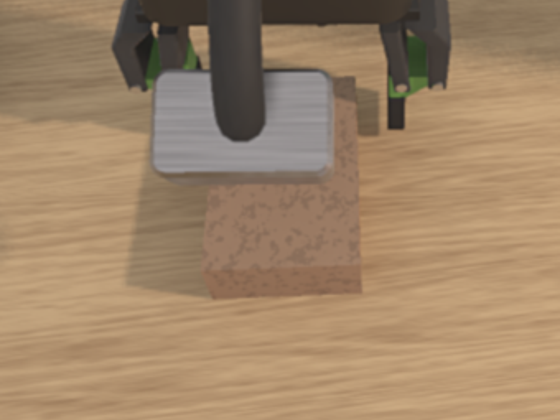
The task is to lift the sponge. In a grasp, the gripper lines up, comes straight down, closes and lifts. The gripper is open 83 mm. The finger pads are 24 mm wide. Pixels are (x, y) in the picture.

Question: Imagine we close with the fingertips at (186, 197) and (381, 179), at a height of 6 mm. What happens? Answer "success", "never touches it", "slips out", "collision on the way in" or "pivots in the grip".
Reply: success
